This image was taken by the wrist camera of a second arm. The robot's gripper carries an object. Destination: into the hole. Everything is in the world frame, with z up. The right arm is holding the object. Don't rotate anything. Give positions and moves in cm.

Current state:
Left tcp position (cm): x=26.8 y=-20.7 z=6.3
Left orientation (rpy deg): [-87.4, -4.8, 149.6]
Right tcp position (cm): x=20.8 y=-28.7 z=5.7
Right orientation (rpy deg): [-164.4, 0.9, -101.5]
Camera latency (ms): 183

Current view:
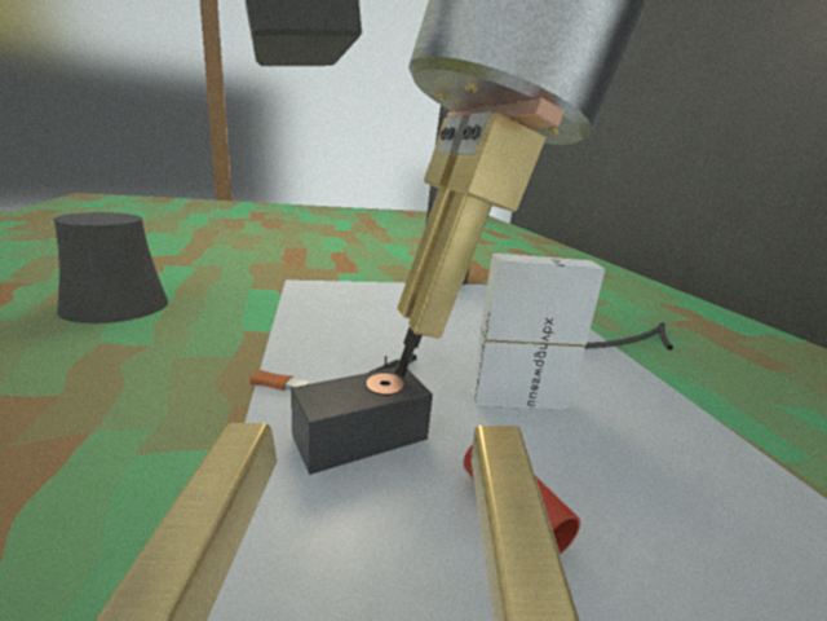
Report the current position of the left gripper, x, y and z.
x=26.8 y=-20.7 z=6.3
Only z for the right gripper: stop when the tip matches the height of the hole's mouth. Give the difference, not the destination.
x=0.0 y=0.0 z=-0.1
